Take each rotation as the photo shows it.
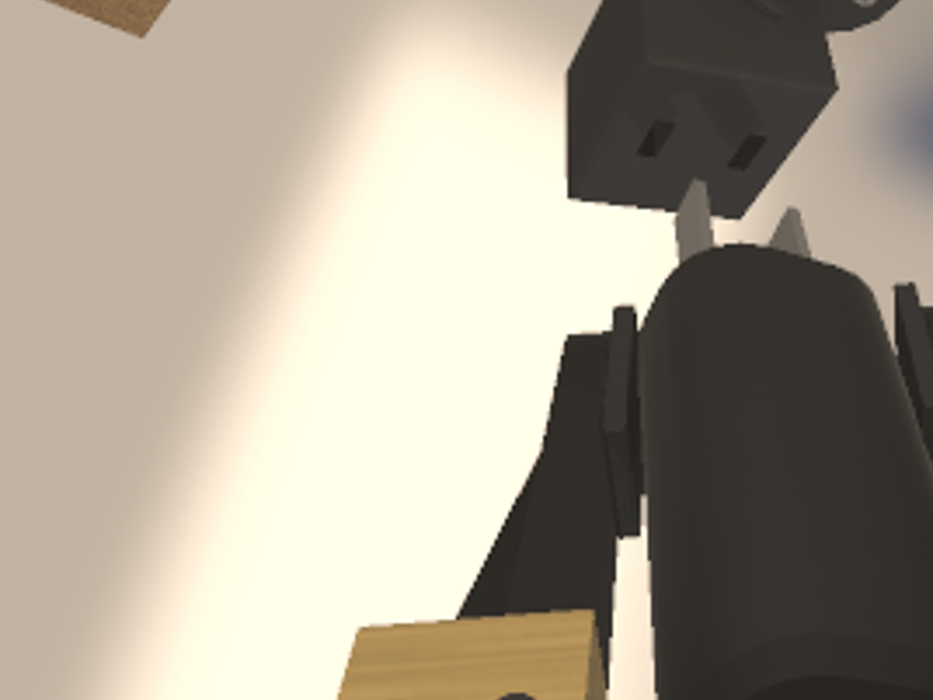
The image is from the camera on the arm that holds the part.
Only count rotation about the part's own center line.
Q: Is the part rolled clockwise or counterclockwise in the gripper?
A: Clockwise
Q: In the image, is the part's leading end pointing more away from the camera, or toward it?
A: Away
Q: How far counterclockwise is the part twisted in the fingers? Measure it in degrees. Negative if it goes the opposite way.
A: -28
